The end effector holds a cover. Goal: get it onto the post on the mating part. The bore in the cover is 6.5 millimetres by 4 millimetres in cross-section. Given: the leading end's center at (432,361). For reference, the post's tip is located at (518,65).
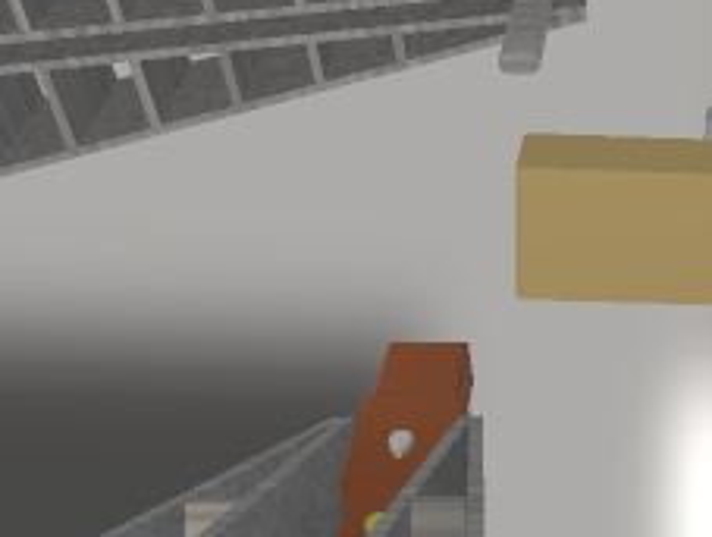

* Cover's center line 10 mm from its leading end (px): (417,421)
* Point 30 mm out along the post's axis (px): (488,199)
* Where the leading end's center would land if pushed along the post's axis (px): (467,219)
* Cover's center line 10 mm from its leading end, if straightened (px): (417,421)

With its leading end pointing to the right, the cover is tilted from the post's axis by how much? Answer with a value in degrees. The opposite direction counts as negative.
0

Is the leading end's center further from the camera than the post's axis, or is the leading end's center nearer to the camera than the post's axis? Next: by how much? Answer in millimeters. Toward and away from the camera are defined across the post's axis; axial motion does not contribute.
30 mm further

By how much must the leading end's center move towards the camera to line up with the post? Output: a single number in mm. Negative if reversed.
30

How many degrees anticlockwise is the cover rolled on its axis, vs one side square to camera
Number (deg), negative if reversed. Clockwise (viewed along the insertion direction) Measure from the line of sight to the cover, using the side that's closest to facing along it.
17

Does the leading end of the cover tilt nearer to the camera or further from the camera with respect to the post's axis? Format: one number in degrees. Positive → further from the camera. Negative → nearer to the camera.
0

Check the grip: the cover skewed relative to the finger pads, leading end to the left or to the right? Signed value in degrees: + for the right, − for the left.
0
